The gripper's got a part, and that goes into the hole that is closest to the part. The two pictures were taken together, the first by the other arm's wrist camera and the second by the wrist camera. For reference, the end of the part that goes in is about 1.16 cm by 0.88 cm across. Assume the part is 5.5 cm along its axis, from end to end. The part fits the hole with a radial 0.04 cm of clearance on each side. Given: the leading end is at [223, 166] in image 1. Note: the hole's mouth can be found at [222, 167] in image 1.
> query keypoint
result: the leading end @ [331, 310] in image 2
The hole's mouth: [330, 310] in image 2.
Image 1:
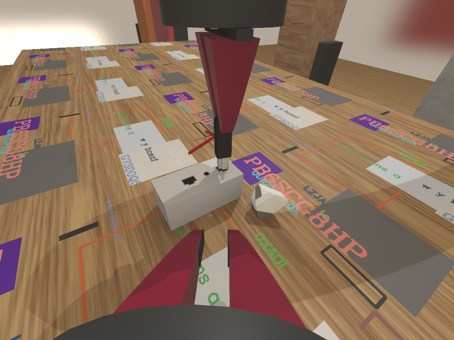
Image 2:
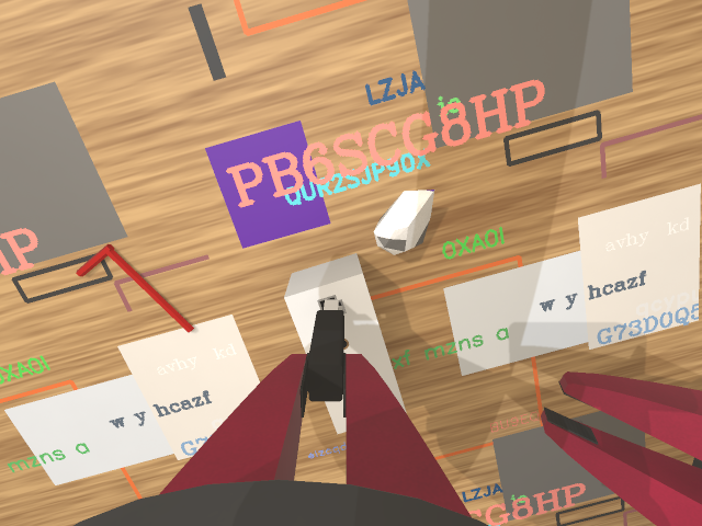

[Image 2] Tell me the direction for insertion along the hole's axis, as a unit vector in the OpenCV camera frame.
[-0.05, -0.27, 0.96]
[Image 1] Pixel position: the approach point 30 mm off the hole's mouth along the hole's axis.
[222, 144]
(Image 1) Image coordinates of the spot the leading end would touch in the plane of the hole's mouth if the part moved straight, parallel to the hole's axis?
[223, 167]
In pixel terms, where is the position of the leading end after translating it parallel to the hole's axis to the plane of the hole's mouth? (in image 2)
[331, 309]
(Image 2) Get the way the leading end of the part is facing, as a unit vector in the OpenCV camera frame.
[0.00, -0.28, 0.96]
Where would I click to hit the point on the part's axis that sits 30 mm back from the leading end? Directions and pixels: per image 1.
[222, 142]
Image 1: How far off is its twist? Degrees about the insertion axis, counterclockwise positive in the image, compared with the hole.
-17
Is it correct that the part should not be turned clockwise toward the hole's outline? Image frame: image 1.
Yes
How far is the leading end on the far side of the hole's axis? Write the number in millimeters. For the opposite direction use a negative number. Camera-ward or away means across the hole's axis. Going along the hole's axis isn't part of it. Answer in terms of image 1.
-0.3
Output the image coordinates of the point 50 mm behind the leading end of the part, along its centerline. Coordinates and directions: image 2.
[326, 373]
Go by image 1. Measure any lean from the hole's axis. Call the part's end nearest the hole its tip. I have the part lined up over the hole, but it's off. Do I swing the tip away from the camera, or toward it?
Away from the camera.
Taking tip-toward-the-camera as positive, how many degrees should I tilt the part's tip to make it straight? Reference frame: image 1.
-3 degrees
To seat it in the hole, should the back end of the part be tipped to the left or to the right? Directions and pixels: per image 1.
right
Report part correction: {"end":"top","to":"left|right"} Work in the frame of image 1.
{"end":"top","to":"right"}
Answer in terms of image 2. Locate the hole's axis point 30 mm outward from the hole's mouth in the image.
[331, 341]
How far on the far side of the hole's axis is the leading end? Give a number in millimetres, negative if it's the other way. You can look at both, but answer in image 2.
-0.7
